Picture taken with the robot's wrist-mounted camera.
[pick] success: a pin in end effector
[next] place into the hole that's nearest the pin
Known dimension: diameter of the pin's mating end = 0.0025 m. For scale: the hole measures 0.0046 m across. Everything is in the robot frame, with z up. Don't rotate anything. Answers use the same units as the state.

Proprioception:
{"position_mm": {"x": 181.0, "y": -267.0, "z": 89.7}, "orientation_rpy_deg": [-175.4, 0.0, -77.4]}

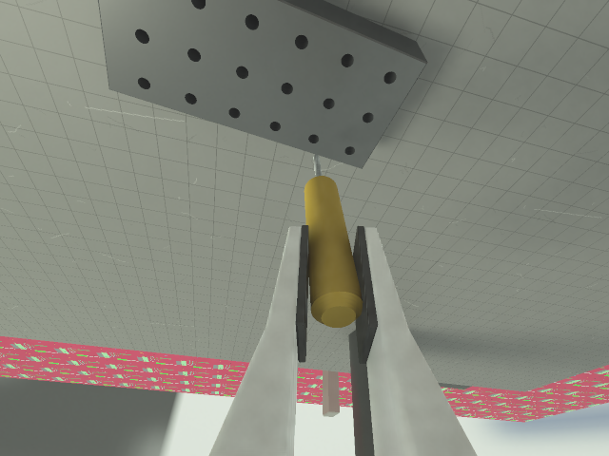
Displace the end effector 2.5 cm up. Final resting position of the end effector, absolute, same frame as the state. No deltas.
{"x": 181.0, "y": -267.0, "z": 114.7}
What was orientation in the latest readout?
[-175.4, 0.0, -77.4]
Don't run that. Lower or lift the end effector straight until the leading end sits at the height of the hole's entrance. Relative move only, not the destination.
{"x": 0.0, "y": 0.0, "z": -11.6}
